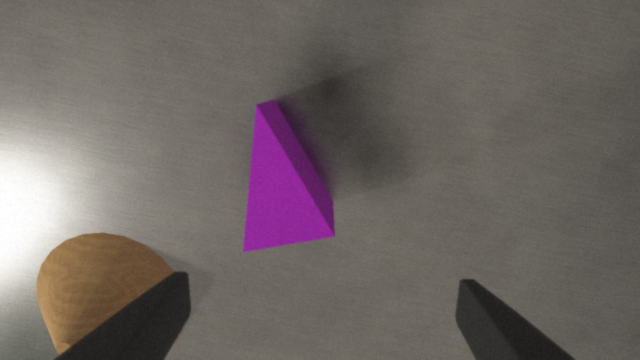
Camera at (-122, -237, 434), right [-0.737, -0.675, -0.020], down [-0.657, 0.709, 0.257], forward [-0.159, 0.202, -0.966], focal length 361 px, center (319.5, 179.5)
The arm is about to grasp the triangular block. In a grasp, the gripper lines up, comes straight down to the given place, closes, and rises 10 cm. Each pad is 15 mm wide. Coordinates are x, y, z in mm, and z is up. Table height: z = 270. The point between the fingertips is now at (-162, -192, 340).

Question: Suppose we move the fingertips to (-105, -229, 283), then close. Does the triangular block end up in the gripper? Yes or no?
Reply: No
